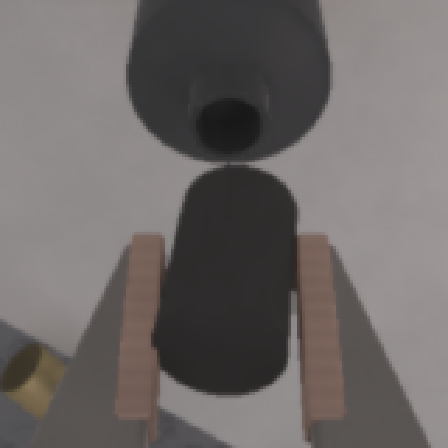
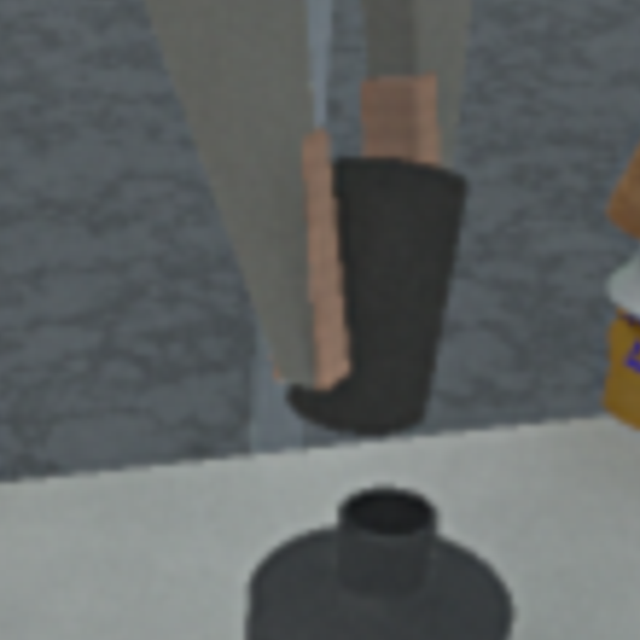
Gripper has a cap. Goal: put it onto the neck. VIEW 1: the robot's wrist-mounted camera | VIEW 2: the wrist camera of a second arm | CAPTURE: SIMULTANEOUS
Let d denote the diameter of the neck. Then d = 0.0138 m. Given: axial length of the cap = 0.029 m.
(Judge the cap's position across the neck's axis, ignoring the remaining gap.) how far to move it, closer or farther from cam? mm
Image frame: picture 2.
closer, 1.2 mm
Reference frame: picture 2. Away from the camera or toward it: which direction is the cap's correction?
Toward the camera.
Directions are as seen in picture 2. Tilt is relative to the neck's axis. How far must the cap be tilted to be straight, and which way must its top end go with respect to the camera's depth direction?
5 degrees, top end toward the camera
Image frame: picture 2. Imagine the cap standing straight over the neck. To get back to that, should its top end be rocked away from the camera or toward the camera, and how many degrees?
Toward the camera, 5 degrees.
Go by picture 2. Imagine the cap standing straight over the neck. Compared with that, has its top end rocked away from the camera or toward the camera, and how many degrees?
Away from the camera, 5 degrees.
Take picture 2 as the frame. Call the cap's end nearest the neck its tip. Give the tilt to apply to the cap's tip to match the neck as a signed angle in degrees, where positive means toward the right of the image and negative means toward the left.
+3°
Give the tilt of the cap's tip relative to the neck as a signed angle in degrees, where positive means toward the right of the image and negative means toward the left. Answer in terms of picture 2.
-3°
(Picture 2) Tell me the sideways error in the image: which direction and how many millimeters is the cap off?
Left, 5.9 mm
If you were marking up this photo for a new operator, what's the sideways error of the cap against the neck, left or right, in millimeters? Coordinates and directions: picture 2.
Left, 5.9 mm
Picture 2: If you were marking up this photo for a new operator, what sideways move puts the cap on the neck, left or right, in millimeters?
Right, 5.9 mm
